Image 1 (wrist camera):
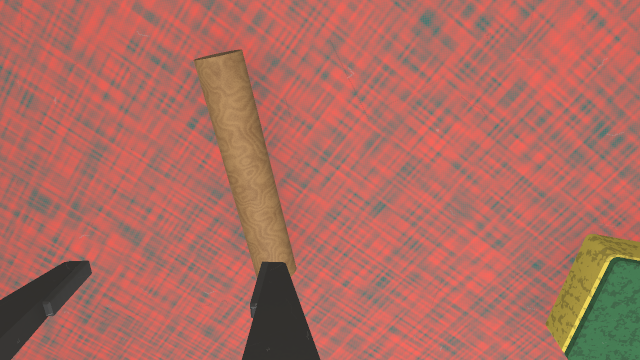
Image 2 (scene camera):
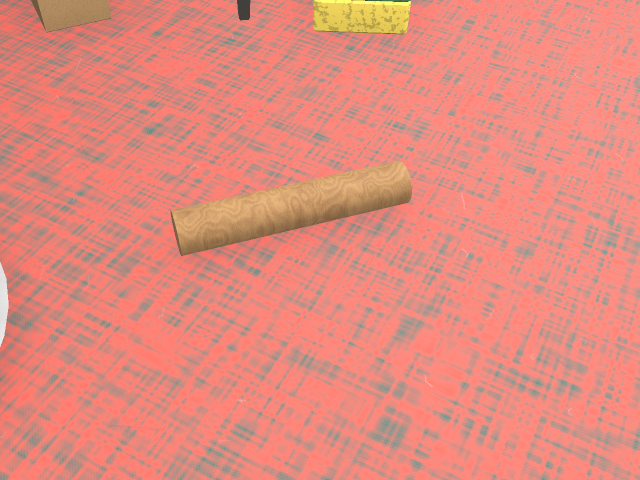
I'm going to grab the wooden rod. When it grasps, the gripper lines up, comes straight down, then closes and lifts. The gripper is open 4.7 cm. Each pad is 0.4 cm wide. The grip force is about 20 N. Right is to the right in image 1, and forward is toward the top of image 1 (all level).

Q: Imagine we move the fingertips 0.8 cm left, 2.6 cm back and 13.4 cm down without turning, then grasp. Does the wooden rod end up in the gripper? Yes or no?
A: Yes

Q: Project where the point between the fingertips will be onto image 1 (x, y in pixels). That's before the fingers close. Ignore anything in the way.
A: (246, 174)

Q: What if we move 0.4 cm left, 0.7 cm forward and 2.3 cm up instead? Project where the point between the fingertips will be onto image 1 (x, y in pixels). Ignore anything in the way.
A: (119, 297)

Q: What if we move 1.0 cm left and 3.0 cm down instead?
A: (178, 217)
